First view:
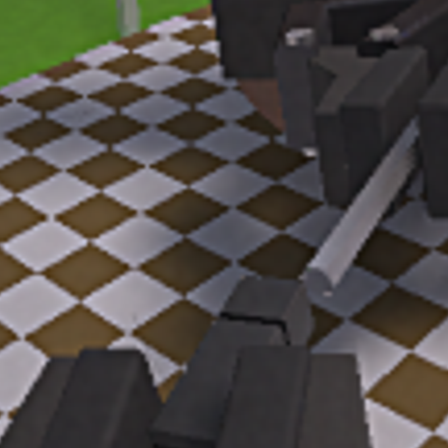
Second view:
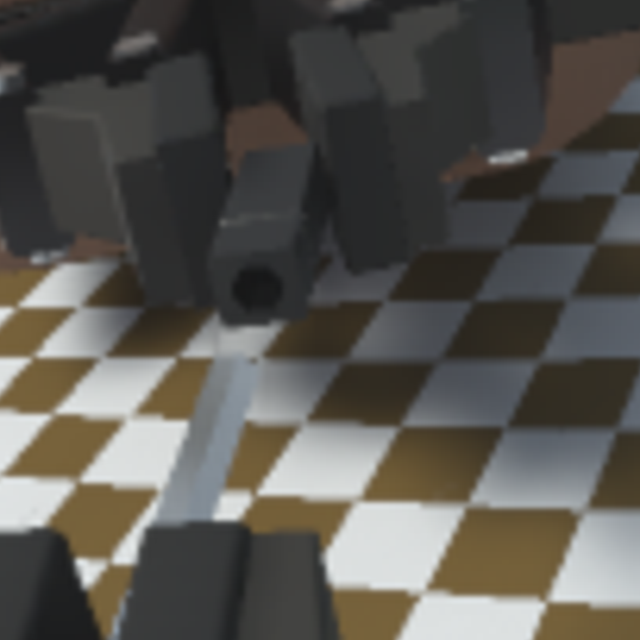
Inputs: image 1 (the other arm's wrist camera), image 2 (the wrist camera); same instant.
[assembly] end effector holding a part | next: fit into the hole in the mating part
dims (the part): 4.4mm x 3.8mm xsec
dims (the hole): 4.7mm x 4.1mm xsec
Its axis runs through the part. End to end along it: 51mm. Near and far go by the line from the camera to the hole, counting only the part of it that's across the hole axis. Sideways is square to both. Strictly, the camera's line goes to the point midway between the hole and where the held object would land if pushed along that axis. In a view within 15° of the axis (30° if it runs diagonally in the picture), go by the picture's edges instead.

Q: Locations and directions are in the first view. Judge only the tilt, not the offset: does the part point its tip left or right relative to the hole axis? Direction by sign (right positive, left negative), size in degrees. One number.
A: -5
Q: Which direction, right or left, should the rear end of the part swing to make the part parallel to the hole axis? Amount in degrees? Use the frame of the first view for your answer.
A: 5° left
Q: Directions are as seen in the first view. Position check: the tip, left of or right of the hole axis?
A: Right
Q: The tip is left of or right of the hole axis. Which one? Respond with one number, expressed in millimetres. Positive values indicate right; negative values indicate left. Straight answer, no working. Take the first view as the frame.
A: 2.8
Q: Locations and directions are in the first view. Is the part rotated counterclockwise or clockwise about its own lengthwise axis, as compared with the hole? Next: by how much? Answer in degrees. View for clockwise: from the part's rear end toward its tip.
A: Hard to tell from this view: probably between 19° clockwise and 10° counterclockwise. A closer look or another angle would help.
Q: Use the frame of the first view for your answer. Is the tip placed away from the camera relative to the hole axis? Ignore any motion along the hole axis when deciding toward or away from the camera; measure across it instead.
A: Yes
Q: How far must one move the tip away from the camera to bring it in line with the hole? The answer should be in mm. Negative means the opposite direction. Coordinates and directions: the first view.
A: -2.0
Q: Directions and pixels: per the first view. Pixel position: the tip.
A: (317, 282)
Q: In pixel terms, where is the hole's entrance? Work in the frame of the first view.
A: (277, 302)
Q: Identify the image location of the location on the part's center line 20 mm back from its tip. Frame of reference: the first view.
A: (377, 194)
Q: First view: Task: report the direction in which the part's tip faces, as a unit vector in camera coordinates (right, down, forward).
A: [-0.30, 0.48, -0.82]
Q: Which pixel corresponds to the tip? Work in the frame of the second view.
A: (235, 372)
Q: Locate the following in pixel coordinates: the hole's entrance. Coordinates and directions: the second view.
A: (257, 289)
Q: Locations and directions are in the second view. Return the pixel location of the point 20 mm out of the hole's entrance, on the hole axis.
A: (223, 421)
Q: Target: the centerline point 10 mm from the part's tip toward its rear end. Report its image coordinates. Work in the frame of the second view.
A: (208, 447)
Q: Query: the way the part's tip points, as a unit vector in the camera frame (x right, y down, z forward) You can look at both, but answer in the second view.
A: [0.08, -0.48, 0.87]
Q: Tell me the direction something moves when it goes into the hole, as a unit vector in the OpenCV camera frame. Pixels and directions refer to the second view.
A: [0.01, -0.44, 0.90]
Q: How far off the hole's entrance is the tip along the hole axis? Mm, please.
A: 7.8 mm
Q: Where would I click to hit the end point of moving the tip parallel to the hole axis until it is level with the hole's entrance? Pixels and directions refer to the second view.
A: (247, 324)
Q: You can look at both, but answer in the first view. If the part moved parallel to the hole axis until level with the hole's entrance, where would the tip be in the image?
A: (295, 325)
